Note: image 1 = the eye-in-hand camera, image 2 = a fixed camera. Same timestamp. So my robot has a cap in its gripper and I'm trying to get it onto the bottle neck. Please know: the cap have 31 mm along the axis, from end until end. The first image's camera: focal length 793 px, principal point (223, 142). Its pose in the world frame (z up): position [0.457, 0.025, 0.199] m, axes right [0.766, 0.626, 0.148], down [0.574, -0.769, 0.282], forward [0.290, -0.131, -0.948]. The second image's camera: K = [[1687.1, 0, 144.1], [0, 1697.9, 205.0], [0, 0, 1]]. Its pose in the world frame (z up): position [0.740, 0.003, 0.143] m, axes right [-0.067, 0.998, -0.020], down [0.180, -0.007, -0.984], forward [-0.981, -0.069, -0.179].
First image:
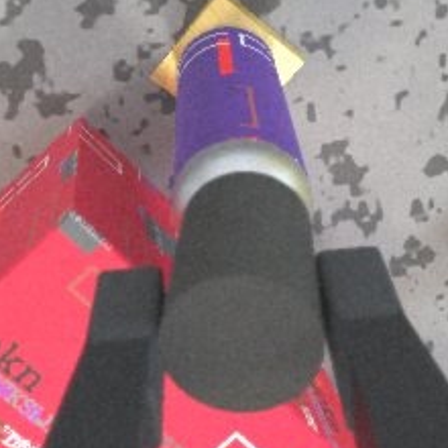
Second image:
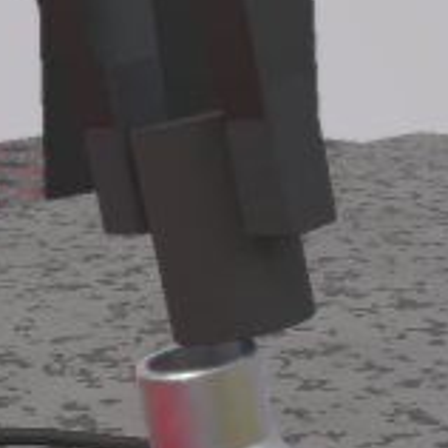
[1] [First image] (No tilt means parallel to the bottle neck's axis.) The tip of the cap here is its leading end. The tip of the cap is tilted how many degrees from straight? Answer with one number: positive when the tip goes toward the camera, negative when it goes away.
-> -3°
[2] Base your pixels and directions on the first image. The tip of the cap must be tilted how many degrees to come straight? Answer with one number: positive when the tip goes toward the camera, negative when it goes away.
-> +3°
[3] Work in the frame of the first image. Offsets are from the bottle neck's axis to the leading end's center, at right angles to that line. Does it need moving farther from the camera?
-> Yes.
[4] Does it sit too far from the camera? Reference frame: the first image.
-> No.
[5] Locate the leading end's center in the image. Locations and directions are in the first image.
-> (246, 229)
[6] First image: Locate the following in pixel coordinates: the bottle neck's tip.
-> (249, 277)
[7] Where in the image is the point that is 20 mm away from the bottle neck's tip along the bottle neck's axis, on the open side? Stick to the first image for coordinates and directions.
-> (258, 356)
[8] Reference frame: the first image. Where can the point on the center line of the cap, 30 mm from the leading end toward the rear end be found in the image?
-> (241, 343)
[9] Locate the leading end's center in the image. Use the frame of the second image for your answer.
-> (245, 327)
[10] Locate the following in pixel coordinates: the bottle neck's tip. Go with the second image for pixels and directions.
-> (196, 355)
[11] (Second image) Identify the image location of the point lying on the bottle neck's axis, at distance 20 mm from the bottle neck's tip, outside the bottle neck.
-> (168, 217)
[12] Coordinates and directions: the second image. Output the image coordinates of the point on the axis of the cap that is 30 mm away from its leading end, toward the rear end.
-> (201, 121)
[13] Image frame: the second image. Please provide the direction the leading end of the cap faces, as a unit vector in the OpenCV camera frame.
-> [0.21, 0.97, 0.08]
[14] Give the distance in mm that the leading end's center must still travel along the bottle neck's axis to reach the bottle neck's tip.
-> 1.0 mm
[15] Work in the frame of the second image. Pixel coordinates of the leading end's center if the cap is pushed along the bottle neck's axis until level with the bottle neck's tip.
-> (246, 334)
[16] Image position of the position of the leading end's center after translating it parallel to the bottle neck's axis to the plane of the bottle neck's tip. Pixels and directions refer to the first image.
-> (245, 226)
